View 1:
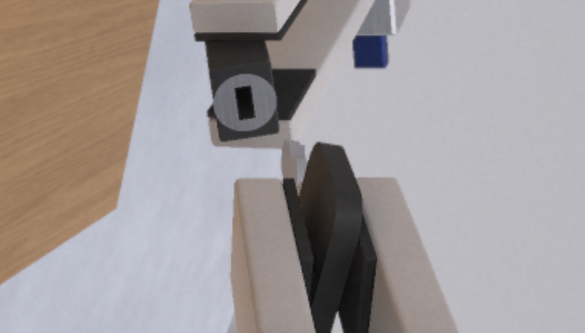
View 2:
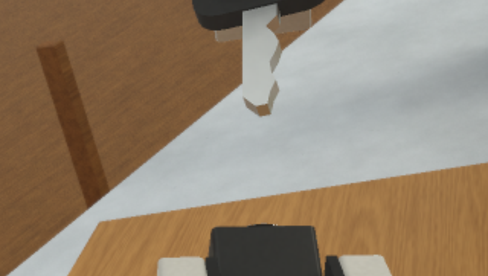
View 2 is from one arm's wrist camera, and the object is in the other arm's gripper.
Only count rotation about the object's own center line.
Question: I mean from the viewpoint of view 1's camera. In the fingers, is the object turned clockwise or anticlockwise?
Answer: clockwise
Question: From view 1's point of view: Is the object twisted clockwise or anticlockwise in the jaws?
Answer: clockwise
